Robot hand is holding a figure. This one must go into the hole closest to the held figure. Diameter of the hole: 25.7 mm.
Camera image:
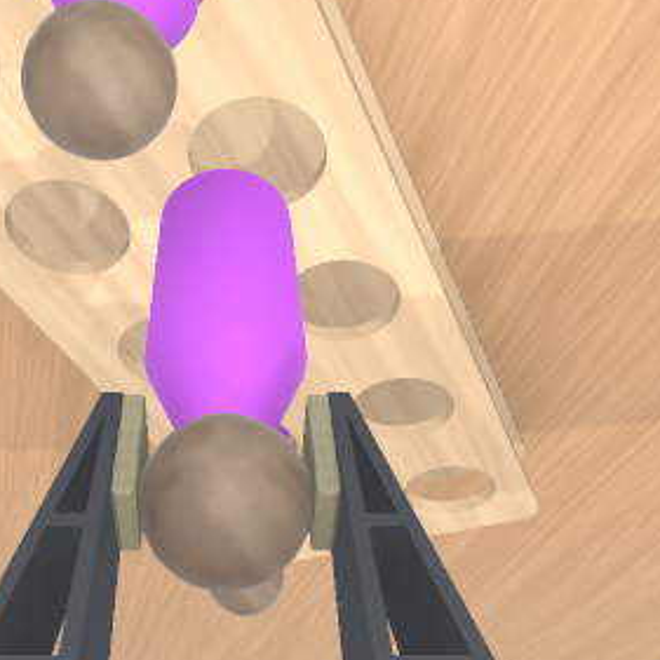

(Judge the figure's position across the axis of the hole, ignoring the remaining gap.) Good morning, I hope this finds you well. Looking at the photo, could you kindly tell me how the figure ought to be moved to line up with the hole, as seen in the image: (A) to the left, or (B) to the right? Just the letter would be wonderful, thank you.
B
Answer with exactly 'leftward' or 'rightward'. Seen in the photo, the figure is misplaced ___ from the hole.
leftward
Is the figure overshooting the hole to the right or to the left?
left
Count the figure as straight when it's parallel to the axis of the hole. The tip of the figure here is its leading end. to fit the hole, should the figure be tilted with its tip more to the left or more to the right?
right
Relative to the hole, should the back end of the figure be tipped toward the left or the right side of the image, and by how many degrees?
Toward the left side, 2.4 degrees
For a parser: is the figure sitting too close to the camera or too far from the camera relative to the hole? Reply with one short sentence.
It is too close to the camera.
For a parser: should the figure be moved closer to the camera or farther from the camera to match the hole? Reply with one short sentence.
It should be moved farther from the camera.
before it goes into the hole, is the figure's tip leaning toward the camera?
no
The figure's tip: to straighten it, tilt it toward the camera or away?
Toward, by 9.9°.
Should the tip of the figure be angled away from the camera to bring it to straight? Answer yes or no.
no
